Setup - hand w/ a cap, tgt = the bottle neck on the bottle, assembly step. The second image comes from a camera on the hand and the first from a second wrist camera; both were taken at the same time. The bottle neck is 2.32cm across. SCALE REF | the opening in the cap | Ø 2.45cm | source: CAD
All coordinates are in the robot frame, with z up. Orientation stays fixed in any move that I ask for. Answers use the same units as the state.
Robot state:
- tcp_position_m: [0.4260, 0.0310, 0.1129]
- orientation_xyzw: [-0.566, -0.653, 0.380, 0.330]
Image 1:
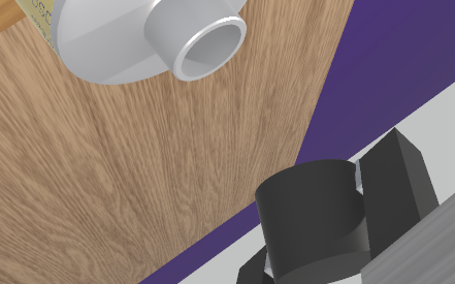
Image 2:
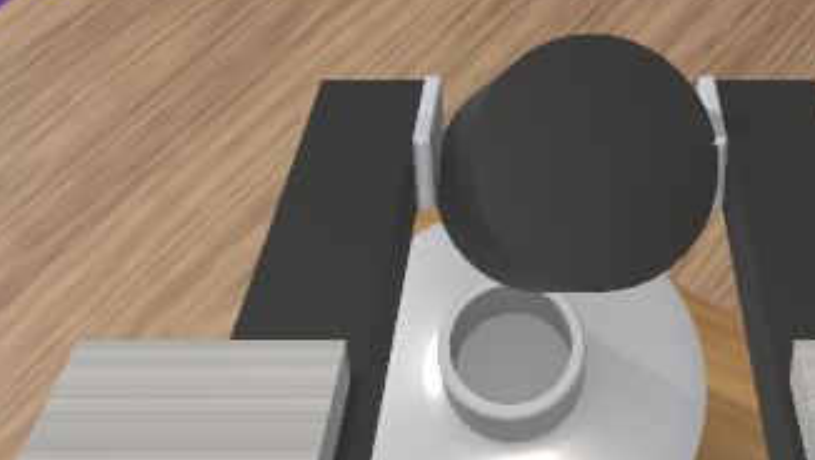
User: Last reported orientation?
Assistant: [-0.566, -0.653, 0.380, 0.330]
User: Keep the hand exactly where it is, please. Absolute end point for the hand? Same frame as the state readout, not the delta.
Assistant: [0.4260, 0.0310, 0.1129]
